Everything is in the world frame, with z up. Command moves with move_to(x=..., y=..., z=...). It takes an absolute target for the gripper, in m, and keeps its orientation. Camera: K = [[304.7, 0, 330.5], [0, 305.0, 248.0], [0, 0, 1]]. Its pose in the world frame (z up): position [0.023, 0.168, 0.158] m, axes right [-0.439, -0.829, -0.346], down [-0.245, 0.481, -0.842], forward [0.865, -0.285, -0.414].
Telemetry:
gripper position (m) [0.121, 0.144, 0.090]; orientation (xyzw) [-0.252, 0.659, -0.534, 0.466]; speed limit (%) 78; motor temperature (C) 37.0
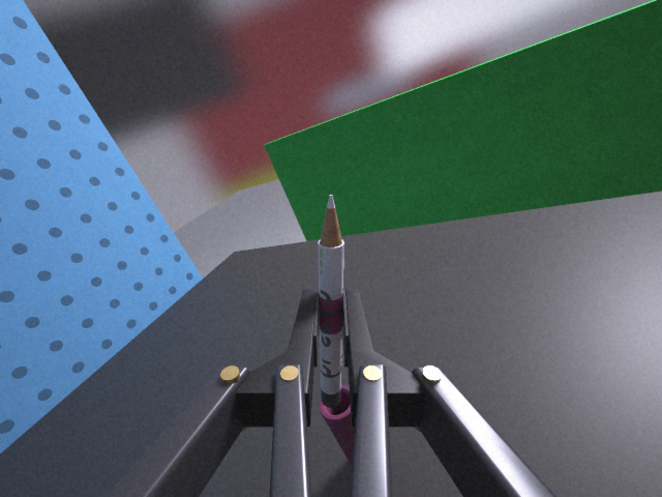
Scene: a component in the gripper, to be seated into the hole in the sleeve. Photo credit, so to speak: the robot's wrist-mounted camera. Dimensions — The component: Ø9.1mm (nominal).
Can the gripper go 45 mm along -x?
move_to(x=0.076, y=0.144, z=0.090)

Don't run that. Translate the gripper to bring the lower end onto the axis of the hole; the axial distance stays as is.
move_to(x=0.125, y=0.141, z=0.090)
